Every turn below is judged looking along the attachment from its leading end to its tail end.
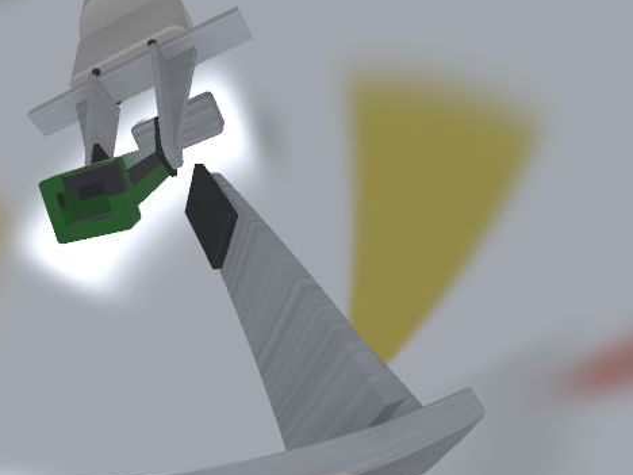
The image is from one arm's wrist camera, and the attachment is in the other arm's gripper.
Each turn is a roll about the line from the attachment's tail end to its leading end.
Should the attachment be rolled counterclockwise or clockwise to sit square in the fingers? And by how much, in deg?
Counterclockwise, 5.3°
